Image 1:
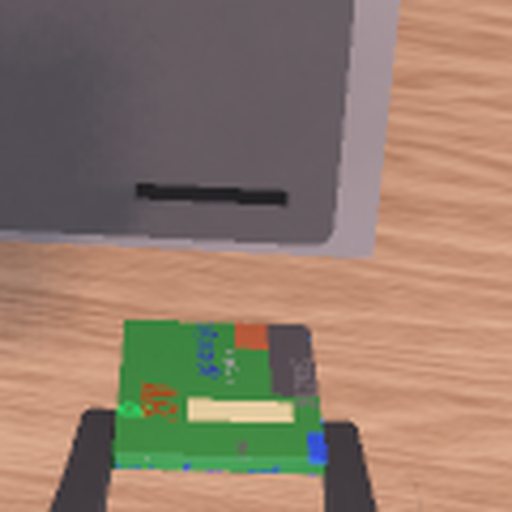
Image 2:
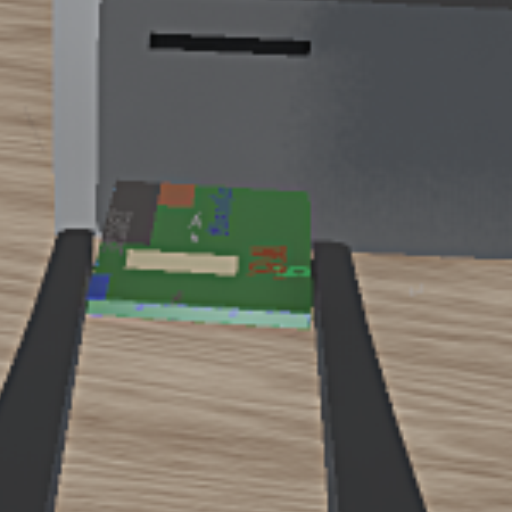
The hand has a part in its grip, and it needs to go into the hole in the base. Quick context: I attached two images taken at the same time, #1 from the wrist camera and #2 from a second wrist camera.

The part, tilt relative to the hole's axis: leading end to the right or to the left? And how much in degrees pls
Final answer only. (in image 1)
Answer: 2° left
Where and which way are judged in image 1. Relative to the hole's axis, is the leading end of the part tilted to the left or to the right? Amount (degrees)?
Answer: 2° left
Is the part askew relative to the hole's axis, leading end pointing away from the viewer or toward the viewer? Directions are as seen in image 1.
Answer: toward
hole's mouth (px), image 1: x=211, y=194
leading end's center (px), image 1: x=216, y=328
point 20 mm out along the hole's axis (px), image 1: x=208, y=242
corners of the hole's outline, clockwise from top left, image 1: x=135, y=183, x=288, y=191, x=287, y=206, x=134, y=198
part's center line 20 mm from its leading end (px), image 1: x=218, y=409
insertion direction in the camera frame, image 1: [0.02, -0.51, 0.86]
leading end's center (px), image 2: x=212, y=193
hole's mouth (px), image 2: x=229, y=44
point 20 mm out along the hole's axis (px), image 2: x=228, y=97
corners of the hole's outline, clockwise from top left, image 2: x=149, y=32, x=310, y=40, x=309, y=56, x=148, y=48
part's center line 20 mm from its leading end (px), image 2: x=204, y=264
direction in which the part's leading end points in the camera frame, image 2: [0.05, -0.46, 0.89]
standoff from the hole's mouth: 49.7 mm
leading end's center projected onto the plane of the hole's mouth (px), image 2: x=217, y=44
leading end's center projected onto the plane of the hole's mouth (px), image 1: x=223, y=195
